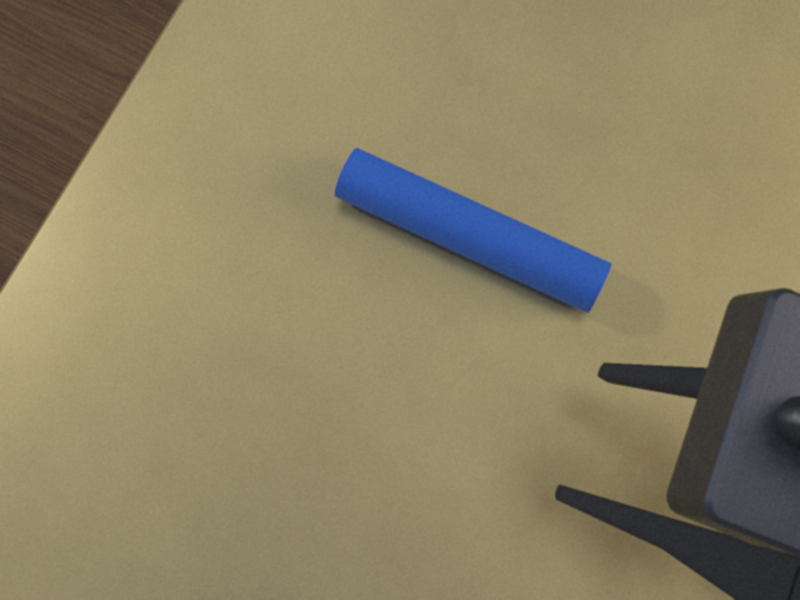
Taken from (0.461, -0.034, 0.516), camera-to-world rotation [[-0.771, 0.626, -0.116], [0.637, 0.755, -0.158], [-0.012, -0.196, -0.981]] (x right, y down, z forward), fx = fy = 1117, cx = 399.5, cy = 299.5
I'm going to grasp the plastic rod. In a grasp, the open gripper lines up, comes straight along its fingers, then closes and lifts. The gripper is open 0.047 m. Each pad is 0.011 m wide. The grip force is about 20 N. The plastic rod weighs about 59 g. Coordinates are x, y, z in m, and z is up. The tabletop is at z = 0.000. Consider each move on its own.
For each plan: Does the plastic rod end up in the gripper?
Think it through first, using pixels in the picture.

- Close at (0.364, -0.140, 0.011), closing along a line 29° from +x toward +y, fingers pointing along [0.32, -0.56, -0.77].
Open fingertips: (408, 255) and (444, 165)
Their height above the table: 0.011 m
Way in: clear.
The fingers overlap it by 0.023 m from their tips.
Width at the pads: 0.025 m
Once gripped, the pads press on it about 5° from head-on.
Weight: about 59 g
Center of mass: (471, 229)
The pads can hold that.
Answer: Yes

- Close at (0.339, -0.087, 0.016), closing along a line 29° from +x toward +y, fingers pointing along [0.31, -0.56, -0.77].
Open fingertips: (526, 306) and (561, 213)
Their height above the table: 0.016 m
Way in: clear.
The fingers overlap it by 0.017 m from their tips.
Width at the pads: 0.024 m
Once gripped, the pads press on it about 5° from head-on.
Weight: about 59 g
Center of mass: (471, 229)
The pads can hold that.
Answer: Yes

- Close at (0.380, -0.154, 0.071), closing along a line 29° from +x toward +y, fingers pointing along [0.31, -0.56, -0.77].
Open fingertips: (358, 221) and (399, 120)
Their height above the table: 0.071 m
Way in: clear.
Between the pads: nothing. They close 0.065 m to the side of it.
Answer: No

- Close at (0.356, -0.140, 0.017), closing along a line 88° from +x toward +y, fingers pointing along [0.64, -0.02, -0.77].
Open fingertips: (410, 158) and (473, 234)
Their height above the table: 0.017 m
Way in: a finger hits the plastic rod at (499, 224).
Answer: No

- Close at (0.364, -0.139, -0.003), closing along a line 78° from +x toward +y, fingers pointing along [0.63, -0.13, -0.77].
Open fingertips: (406, 179) and (452, 262)
Their height above the table: -0.003 m
Way in: a finger hits the plastic rod at (513, 229).
Answer: No

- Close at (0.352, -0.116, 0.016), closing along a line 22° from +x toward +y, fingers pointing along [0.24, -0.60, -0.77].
Open fingertips: (457, 274) and (504, 187)
Their height above the table: 0.016 m
Way in: clear.
The fingers overlap it by 0.017 m from their tips.
Width at the pads: 0.024 m
Once gripped, the pads press on it about 5° from head-on.
Weight: about 59 g
Center of mass: (471, 229)
The pads can hold that.
Answer: Yes
